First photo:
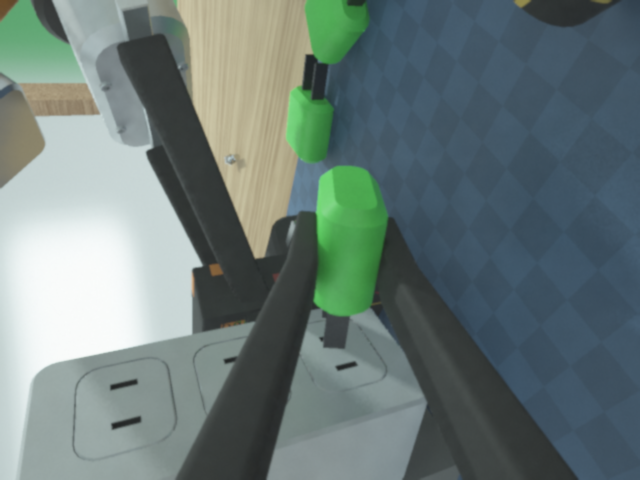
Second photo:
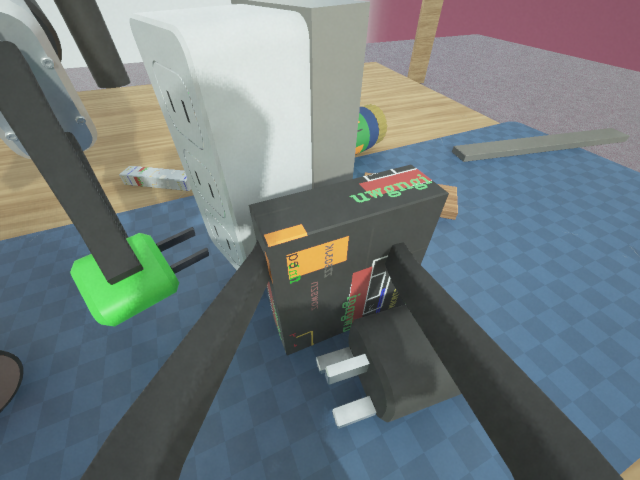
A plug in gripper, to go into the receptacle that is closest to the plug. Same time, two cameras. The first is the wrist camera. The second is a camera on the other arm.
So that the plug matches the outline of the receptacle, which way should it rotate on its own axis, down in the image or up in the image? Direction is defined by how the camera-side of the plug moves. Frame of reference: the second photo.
up
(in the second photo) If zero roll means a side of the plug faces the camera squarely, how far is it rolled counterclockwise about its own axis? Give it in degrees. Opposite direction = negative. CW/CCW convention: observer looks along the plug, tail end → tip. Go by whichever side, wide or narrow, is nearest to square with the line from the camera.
27.5
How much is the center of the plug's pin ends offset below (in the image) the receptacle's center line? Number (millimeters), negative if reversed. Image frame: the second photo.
-3.0
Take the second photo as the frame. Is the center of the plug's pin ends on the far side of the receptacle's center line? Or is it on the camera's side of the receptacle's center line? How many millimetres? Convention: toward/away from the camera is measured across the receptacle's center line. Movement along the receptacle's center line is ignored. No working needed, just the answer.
1.5 mm to the camera's side
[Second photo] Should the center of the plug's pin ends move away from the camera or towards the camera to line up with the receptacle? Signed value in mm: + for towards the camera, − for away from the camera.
-1.5
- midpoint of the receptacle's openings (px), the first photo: (337, 351)
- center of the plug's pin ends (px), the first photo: (332, 332)
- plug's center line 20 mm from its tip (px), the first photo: (340, 277)
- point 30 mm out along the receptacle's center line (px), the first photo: (349, 272)
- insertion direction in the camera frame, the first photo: [-0.09, 0.85, 0.51]
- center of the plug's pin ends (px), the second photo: (201, 241)
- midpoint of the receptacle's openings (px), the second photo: (222, 237)
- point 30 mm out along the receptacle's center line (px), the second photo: (160, 268)
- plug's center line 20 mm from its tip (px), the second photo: (158, 262)
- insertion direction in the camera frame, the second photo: [0.75, -0.47, 0.46]
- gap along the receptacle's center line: 9.6 mm
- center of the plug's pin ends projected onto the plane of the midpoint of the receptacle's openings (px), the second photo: (219, 231)
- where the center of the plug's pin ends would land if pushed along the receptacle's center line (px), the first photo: (329, 355)
